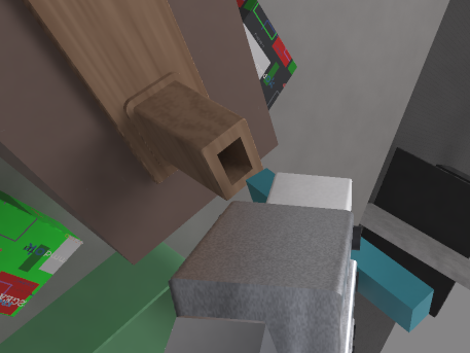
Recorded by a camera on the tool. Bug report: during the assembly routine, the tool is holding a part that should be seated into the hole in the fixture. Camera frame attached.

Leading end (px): [260, 188]
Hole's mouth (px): [235, 162]
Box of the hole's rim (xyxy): [216, 136, 252, 186]
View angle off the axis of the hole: 48 degrees
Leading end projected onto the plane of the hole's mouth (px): [237, 174]
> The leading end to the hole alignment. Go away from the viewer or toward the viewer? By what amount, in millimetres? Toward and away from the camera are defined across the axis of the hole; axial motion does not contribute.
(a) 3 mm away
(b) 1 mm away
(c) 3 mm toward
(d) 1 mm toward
c
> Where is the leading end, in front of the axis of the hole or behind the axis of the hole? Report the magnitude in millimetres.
Behind, 3 mm
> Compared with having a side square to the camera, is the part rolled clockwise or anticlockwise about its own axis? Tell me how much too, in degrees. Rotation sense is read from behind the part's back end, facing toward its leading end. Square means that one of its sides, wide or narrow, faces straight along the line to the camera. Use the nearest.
Clockwise, 28 degrees
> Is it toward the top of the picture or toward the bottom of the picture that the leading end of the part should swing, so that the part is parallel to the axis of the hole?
Down
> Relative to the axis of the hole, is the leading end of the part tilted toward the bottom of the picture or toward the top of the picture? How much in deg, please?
Up, 4 degrees
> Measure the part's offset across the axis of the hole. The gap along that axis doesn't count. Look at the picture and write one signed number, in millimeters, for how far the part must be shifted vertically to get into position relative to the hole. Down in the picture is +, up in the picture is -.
-3 mm
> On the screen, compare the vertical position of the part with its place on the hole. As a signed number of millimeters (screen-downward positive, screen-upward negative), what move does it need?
-3 mm
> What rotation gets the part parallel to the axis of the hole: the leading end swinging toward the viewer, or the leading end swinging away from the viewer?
Toward
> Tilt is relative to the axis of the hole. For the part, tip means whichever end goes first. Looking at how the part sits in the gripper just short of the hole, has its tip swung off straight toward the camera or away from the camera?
Its tip has swung 6° away from the camera.
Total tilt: 8 degrees
